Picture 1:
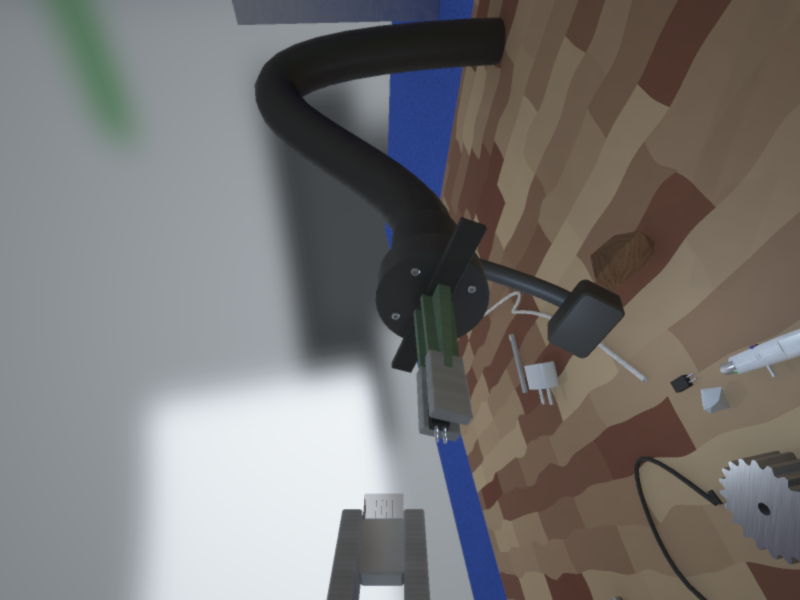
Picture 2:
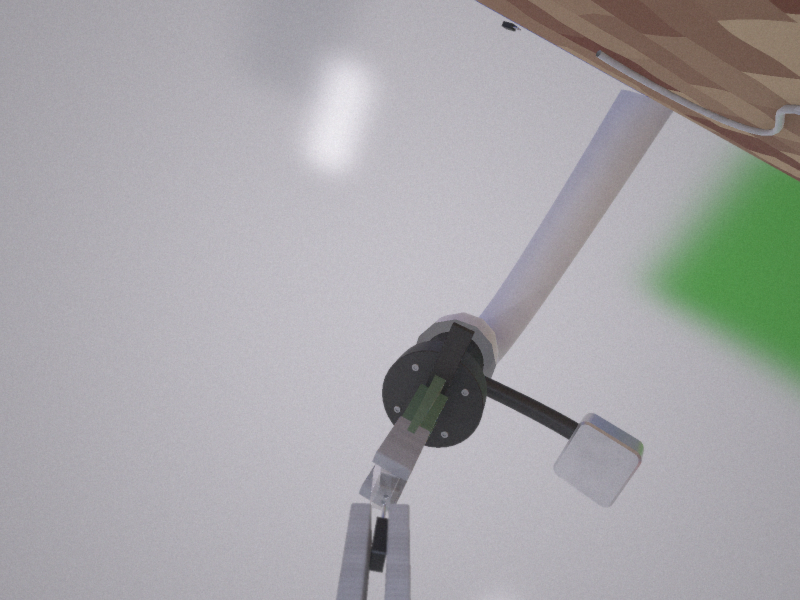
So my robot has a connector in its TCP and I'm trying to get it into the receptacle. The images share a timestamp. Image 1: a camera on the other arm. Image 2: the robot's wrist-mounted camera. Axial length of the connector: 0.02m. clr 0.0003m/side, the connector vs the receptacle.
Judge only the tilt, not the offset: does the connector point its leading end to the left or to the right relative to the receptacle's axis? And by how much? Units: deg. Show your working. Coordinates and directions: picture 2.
Leading end at [384, 509]
20 mm back along its center line: [377, 561]
If it were straight, that would be at [380, 562]
The difference has a component of 3.8 px to the left
At about 3.32 px/mm, that's 3.8 / 3.32 = 1.1 mm
Its rear end leans asin(1.1 / 20) = 3° that way, so its leading end points to the right
Answer: Right, 3 deg

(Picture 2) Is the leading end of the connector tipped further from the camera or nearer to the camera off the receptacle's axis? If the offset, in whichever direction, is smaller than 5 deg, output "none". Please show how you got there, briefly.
If it were straight, the connector would be seen about 46° from end-on
It's seen about 45° from end-on
Its rear end leans 46 - 45 = 1° nearer to the camera, so its leading end points further from the camera
Answer: none

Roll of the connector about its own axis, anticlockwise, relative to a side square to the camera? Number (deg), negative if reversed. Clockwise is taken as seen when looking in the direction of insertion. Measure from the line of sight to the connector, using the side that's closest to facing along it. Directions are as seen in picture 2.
-3

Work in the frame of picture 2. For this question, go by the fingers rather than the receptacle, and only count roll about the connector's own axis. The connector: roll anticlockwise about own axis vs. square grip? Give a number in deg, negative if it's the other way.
-8

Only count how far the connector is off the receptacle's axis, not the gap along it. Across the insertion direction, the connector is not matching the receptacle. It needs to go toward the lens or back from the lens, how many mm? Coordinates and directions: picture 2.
Back from the lens, 22.8 mm.

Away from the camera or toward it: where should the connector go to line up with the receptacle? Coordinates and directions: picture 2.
Away from it

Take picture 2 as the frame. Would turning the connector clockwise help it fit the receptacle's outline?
Yes.

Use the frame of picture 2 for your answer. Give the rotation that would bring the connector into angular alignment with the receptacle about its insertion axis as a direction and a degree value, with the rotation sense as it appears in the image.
clockwise 11 deg
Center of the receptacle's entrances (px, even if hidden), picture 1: [384, 499]
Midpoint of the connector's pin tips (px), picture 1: [441, 441]
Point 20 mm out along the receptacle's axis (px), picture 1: [386, 448]
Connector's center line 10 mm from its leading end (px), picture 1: [439, 422]
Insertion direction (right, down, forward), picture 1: [0.00, 0.60, -0.80]
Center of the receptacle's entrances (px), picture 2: [384, 499]
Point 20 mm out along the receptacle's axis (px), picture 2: [382, 540]
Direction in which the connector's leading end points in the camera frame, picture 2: [0.06, -0.30, 0.95]
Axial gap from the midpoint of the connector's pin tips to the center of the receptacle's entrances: 27.4 mm
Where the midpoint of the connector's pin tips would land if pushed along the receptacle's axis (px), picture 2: [387, 456]
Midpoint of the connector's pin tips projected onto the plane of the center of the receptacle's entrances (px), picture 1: [447, 509]

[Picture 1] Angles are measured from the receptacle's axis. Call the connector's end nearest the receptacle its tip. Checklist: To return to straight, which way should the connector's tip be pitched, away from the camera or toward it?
The tip should be pitched 3° away from the camera.

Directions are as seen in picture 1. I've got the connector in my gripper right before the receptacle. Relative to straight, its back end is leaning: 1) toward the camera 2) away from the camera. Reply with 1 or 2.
2
